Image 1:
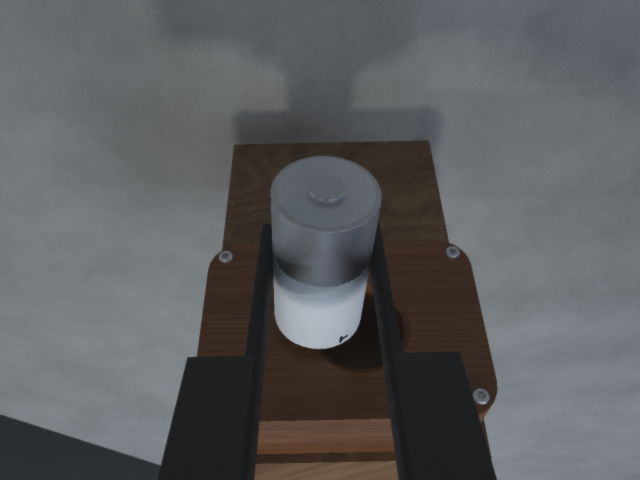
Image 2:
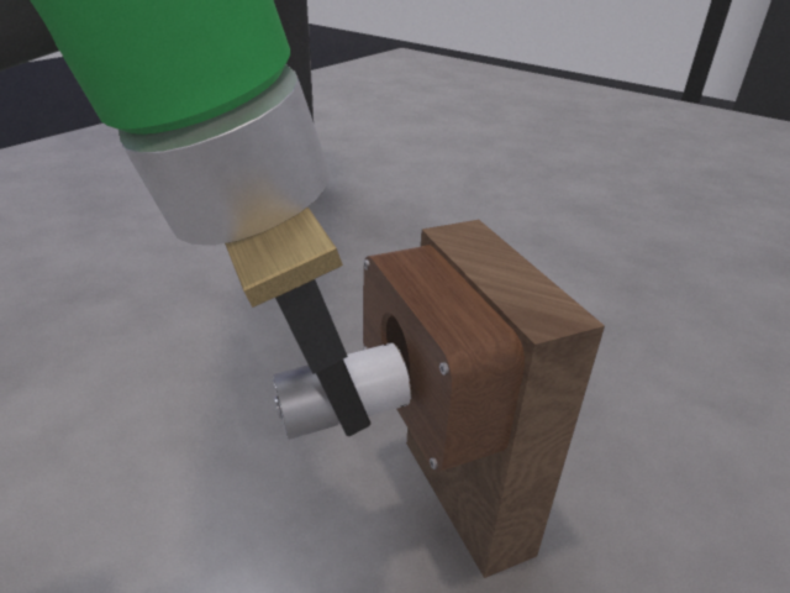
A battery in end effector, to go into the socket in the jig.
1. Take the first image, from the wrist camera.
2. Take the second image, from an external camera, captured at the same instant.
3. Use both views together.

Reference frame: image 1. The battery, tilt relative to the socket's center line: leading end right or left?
left
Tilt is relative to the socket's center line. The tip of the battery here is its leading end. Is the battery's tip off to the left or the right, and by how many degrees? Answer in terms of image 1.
The left, 3°
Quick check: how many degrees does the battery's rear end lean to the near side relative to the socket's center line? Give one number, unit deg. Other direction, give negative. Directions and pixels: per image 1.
-5
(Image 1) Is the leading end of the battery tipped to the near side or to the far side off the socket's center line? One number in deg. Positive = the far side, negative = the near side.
-5
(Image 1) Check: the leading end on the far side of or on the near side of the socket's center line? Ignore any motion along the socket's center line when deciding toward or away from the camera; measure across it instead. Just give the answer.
far side
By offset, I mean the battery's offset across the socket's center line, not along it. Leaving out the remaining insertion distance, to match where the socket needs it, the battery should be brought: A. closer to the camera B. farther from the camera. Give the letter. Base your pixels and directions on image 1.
A
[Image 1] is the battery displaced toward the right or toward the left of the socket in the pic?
toward the left
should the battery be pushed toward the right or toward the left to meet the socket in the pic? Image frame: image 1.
toward the right
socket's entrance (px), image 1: (359, 325)
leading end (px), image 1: (317, 311)
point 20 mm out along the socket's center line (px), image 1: (363, 289)
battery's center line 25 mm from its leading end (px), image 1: (321, 259)
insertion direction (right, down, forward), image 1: [0.01, 0.60, 0.80]
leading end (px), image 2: (400, 373)
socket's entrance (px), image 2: (394, 347)
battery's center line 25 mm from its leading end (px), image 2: (341, 389)
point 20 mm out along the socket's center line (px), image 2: (350, 358)
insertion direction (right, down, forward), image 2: [0.92, -0.19, 0.35]
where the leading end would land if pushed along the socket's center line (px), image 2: (406, 372)
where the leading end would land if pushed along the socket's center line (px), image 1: (317, 316)
